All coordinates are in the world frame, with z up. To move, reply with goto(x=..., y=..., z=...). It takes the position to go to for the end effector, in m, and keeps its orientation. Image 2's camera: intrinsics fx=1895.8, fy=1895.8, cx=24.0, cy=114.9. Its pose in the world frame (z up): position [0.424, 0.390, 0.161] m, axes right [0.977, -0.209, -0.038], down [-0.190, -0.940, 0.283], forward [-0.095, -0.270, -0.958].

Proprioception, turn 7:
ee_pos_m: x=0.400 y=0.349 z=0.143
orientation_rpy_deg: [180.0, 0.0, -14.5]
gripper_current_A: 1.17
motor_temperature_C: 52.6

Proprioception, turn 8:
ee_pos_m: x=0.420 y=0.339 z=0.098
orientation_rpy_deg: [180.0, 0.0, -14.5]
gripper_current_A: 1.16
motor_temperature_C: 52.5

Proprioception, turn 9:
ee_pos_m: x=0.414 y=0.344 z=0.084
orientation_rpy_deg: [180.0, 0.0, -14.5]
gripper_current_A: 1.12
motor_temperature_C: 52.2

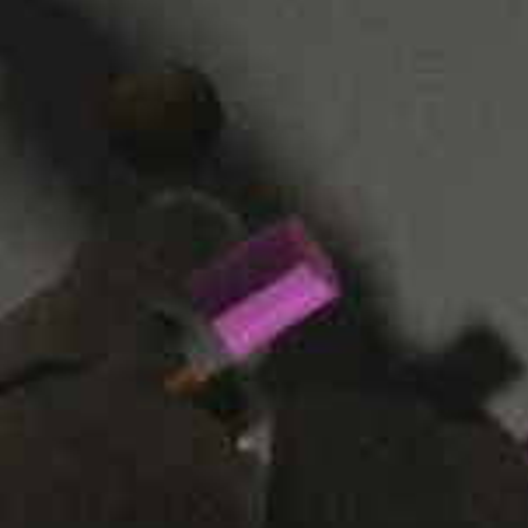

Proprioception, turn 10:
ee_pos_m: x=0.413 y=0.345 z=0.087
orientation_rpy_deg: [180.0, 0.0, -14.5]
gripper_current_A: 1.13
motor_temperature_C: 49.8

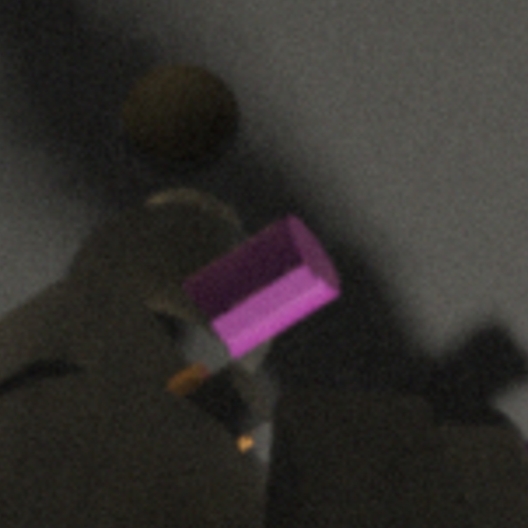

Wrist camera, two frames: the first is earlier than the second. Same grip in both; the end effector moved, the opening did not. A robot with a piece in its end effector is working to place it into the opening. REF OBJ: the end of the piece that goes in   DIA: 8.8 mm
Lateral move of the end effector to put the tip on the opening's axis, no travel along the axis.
goto(x=0.414, y=0.348, z=0.087)
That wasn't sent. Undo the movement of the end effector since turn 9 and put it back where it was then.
goto(x=0.414, y=0.344, z=0.084)
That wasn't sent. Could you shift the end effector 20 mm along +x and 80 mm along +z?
goto(x=0.433, y=0.345, z=0.167)
